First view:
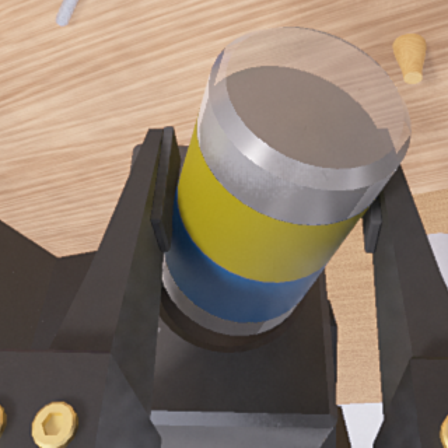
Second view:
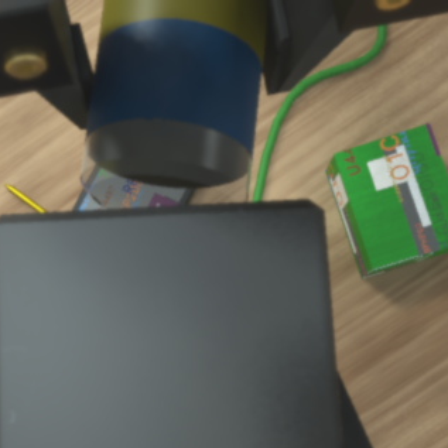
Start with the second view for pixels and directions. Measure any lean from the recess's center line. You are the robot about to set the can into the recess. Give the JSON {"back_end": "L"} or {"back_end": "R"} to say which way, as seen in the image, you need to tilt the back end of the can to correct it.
{"back_end": "L"}
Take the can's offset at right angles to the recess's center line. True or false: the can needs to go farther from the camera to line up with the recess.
True
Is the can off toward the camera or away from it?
toward
